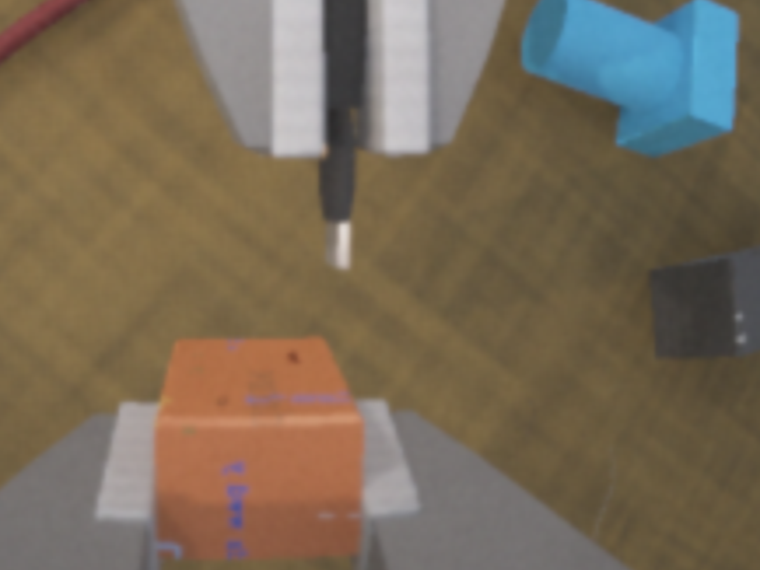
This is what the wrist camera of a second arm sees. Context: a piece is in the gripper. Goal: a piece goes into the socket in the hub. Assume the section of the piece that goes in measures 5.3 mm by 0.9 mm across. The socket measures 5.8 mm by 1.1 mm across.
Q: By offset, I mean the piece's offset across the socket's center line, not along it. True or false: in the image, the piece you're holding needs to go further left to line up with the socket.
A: True
